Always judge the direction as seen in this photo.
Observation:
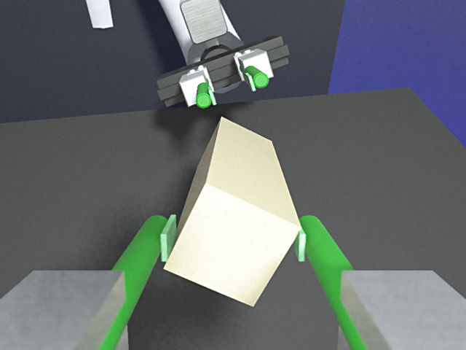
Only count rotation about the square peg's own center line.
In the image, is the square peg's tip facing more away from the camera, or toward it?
Away
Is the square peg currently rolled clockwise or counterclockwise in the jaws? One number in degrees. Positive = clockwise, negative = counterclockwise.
26
